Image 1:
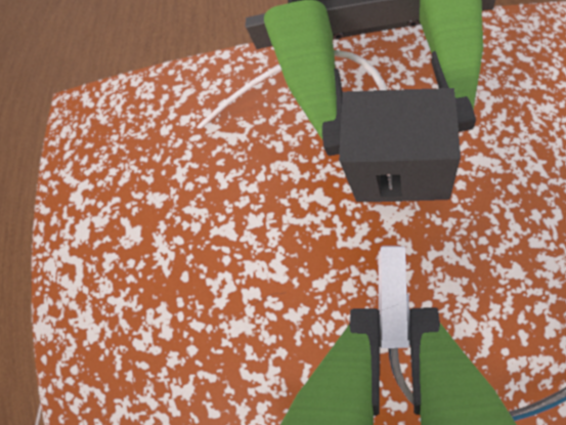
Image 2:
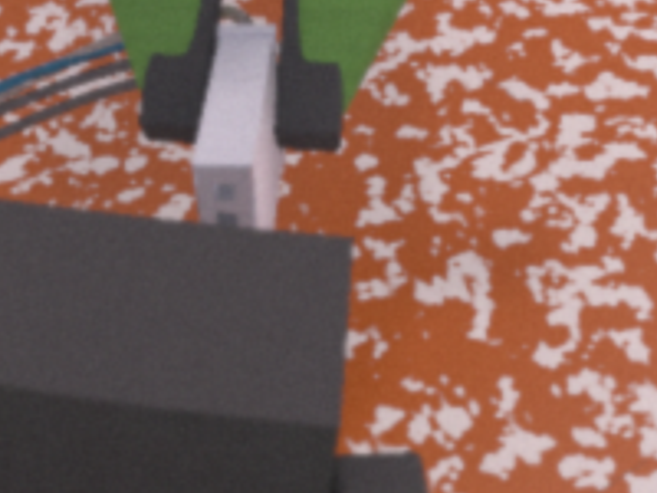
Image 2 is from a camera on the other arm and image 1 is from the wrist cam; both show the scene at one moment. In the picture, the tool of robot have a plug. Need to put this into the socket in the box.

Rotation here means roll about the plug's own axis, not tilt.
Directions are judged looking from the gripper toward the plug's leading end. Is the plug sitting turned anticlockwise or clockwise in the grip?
Clockwise

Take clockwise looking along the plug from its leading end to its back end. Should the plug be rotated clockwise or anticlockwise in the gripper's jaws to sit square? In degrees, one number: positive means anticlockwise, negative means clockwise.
-4

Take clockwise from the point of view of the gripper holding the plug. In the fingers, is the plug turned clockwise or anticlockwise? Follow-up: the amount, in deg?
Clockwise, 4 deg
